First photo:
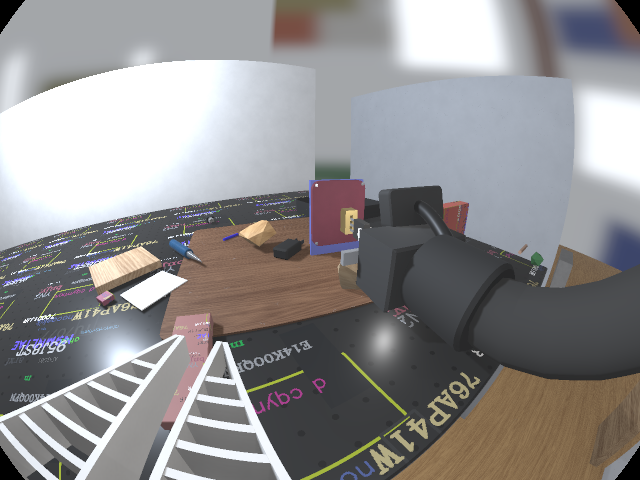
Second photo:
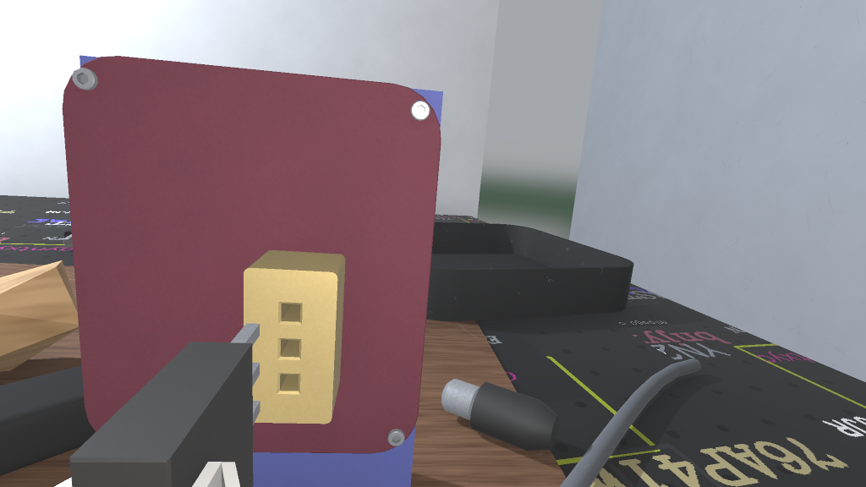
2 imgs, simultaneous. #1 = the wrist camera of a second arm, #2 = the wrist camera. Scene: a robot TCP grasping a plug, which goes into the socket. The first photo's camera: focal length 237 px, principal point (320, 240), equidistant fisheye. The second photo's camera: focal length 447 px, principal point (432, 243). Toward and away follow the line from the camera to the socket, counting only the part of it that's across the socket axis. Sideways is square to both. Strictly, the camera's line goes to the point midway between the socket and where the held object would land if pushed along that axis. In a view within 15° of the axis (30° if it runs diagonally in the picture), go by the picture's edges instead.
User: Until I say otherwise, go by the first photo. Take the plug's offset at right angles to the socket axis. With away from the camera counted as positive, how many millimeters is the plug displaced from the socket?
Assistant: -4.1 mm
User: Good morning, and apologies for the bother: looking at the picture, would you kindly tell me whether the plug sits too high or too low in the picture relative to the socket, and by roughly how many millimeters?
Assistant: Too low, by 2.9 mm
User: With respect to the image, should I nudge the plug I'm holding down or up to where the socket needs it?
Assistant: up
